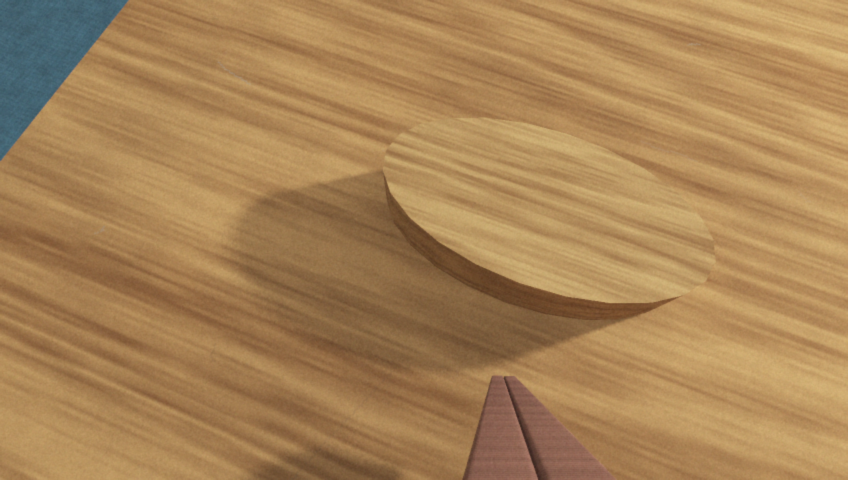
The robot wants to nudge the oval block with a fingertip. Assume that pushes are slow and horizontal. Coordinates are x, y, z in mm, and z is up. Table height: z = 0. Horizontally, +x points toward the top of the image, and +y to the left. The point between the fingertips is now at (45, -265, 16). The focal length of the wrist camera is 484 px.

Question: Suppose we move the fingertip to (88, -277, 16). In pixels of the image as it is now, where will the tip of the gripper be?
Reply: (538, 224)

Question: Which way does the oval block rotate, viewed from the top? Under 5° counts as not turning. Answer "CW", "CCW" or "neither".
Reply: neither

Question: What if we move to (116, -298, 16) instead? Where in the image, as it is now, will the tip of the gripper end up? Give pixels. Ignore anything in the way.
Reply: (605, 129)
